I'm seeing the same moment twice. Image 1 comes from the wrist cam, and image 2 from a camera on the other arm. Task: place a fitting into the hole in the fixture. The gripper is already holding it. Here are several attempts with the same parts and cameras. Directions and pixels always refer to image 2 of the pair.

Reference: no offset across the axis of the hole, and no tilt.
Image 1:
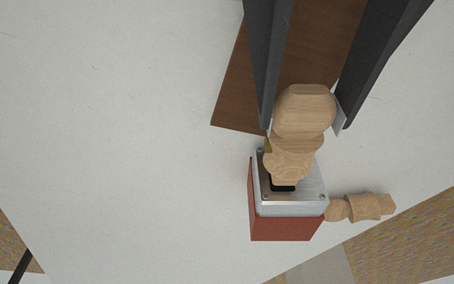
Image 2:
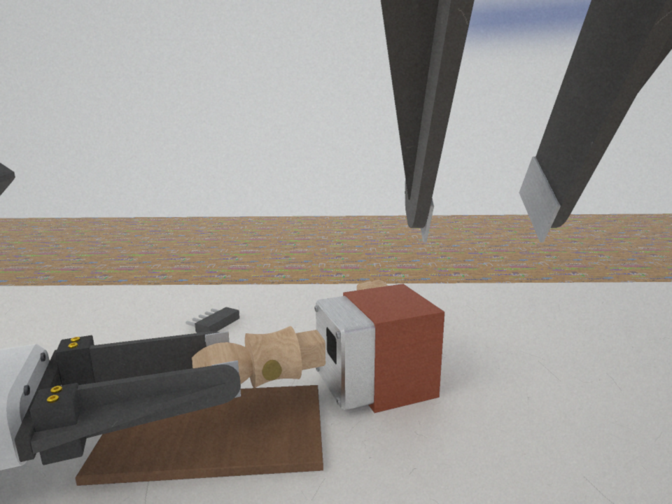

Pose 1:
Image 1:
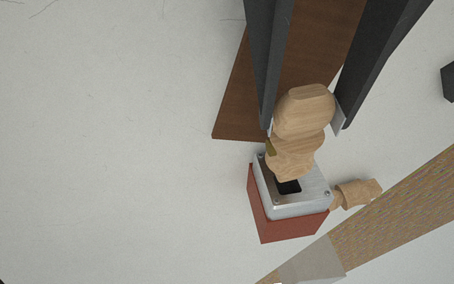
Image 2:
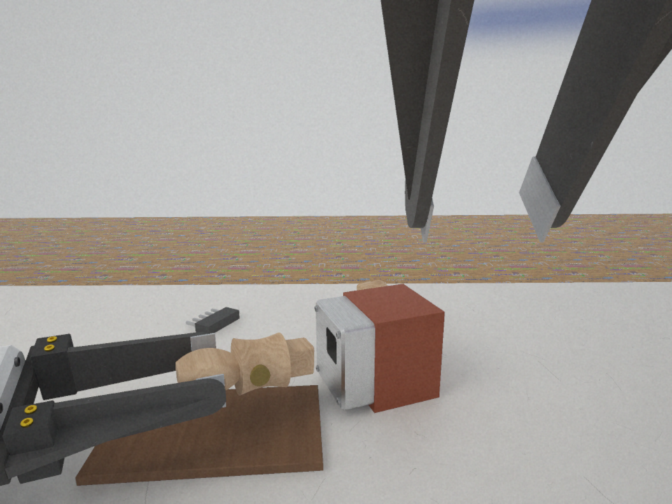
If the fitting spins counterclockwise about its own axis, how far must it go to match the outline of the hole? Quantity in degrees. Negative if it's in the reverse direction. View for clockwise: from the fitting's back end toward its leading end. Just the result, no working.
-4
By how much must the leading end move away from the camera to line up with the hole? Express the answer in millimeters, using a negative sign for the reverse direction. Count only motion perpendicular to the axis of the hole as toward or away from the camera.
3
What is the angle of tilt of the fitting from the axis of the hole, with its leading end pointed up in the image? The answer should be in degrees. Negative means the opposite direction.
-2
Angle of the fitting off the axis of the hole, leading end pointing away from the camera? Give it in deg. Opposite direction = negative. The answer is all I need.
5
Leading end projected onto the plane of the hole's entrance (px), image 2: [333, 350]
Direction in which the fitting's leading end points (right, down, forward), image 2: [0.91, -0.05, 0.40]
